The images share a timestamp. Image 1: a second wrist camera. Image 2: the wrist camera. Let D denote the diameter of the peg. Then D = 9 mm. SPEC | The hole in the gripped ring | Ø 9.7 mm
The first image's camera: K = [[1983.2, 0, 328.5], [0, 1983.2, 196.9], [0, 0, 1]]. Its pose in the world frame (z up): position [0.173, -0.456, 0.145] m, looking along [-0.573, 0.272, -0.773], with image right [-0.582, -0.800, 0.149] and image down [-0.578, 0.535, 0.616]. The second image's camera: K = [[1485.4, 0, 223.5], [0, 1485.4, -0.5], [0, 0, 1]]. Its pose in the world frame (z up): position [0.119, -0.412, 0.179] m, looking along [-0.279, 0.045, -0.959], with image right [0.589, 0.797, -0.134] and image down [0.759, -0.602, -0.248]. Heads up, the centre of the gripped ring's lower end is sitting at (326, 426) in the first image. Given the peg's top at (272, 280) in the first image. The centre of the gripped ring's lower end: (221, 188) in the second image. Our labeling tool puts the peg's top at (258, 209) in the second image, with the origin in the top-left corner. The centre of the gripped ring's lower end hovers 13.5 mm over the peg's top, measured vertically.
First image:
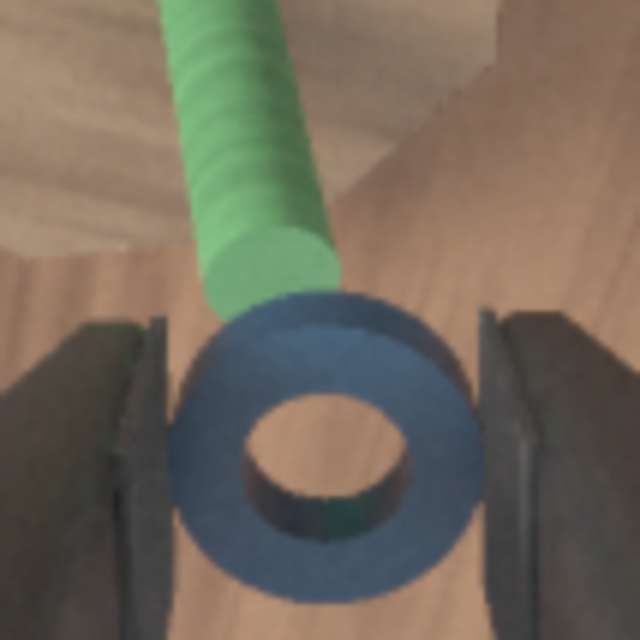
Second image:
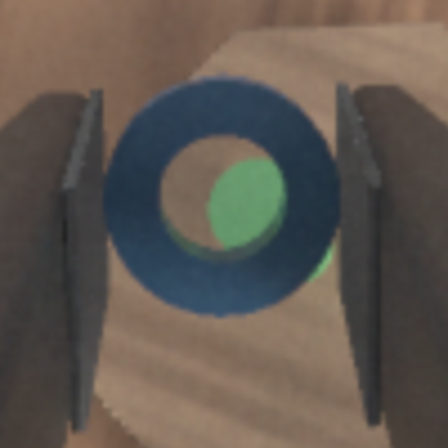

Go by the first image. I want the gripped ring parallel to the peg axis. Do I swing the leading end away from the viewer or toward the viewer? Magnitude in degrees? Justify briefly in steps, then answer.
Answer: If it were straight, the gripped ring would be seen about 46° from end-on
It's seen about 28° from end-on
Its rear end leans 46 - 28 = 18° toward the viewer, so its leading end points away from the viewer
Answer: 18° toward
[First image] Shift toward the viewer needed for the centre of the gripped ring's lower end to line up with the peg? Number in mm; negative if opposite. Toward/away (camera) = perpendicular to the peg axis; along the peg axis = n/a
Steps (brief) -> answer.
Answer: Leading end at (326, 426), peg at (272, 280)
Gap along the axis ≈ 13.5 mm
Pushed straight on, it lands at (295, 280)
Its miss has a component of 4.4 px away from the viewer
Scale that way ≈ 11.56 px/mm
Offset = 4.4 / 11.56 = 0.4 mm
Answer: 0.4
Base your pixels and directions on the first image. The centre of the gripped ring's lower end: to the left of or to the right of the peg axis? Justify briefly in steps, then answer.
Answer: Leading end at (326, 426), peg at (272, 280)
Gap along the axis ≈ 13.5 mm
Pushed straight on, it lands at (295, 280)
Its miss has a component of 22.8 px to the right
Scale that way ≈ 15.4 px/mm
Offset = 22.8 / 15.4 = 1.5 mm
Answer: right
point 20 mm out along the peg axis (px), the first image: (316, 507)
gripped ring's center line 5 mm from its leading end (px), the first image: (325, 468)
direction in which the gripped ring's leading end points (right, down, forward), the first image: [0.01, -0.37, 0.93]
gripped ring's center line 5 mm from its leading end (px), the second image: (222, 198)
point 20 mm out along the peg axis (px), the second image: (229, 179)
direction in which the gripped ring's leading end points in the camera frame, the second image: [-0.02, -0.04, 1.00]
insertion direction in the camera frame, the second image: [0.13, 0.25, 0.96]
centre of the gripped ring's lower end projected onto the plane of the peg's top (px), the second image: (241, 207)
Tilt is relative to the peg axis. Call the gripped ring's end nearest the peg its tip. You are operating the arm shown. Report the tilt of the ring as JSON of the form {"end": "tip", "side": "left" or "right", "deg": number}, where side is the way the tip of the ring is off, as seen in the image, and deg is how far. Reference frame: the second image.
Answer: {"end": "tip", "side": "left", "deg": 9}
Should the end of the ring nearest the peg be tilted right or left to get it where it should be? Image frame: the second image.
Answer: right
